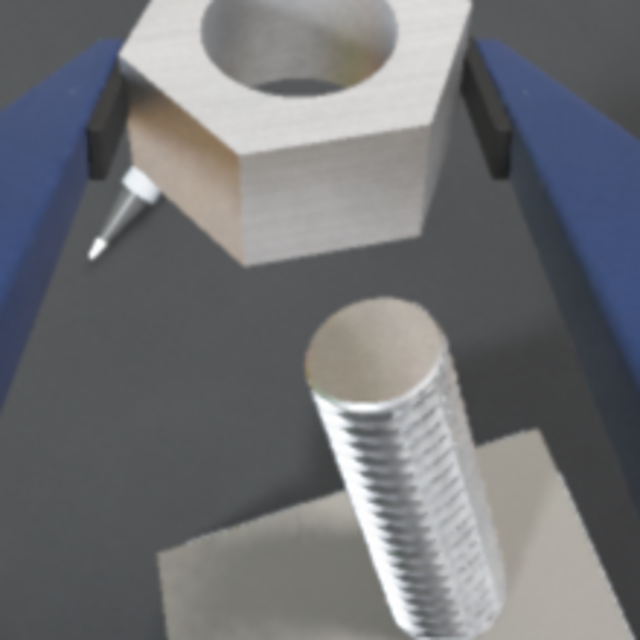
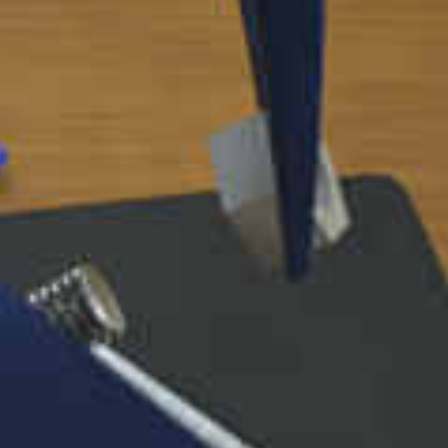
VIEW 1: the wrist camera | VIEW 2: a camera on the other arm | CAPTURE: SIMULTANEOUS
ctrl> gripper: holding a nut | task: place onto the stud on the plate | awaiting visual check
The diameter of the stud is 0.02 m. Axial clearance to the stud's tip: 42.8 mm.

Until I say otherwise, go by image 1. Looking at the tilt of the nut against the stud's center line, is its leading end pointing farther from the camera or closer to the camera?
Farther

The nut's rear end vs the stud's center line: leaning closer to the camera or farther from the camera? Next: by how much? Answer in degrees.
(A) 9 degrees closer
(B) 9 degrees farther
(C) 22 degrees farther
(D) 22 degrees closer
A

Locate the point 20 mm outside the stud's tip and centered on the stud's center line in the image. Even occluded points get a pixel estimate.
(341, 245)

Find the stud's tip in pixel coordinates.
(373, 349)

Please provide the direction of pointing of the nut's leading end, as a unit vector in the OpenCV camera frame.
[0.00, 0.72, 0.69]

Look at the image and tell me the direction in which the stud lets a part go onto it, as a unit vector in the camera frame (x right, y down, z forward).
[0.23, 0.78, 0.58]

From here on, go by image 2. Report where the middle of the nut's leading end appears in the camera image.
(247, 196)

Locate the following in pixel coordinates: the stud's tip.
(104, 297)

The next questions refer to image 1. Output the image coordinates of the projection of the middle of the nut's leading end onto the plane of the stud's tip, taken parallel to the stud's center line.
(375, 386)

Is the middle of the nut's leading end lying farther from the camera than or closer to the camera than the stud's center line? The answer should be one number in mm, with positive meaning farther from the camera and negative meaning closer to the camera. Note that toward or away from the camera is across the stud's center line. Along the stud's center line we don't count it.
-6.1

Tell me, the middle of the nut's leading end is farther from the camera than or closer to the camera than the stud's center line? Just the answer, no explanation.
Closer

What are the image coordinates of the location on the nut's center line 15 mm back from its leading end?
(299, 42)

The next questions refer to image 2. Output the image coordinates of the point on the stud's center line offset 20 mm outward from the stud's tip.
(175, 257)

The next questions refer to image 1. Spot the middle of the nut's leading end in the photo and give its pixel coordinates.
(299, 141)

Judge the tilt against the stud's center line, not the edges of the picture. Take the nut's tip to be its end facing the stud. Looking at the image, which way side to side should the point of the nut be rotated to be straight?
Right

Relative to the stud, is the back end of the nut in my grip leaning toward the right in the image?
Yes

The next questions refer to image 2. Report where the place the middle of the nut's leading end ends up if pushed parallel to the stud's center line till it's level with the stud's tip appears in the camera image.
(92, 286)

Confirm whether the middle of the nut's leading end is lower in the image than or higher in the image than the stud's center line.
Higher

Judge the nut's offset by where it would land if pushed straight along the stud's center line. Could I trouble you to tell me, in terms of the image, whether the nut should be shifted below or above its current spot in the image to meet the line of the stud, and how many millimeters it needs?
Below, 3.8 mm
